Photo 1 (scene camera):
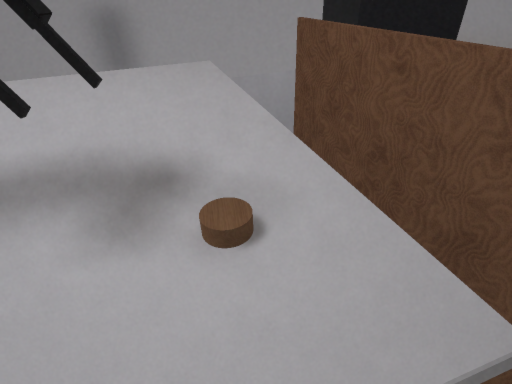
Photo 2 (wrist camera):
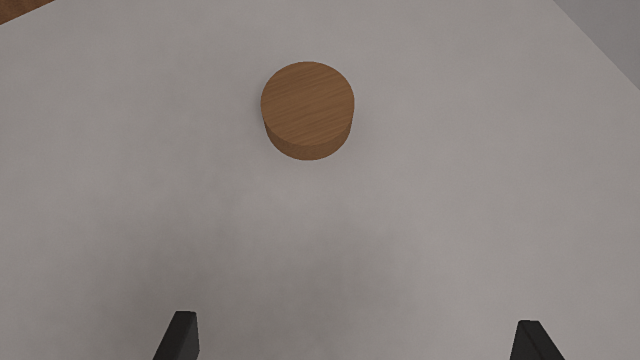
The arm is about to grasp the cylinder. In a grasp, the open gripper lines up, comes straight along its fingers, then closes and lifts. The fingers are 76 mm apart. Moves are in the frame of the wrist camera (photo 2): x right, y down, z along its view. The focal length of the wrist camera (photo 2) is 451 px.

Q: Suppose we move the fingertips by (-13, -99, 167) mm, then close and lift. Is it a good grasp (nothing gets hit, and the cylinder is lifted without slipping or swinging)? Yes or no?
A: Yes

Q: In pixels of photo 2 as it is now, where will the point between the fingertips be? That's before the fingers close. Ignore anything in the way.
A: (313, 80)

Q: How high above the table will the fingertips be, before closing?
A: 13 mm
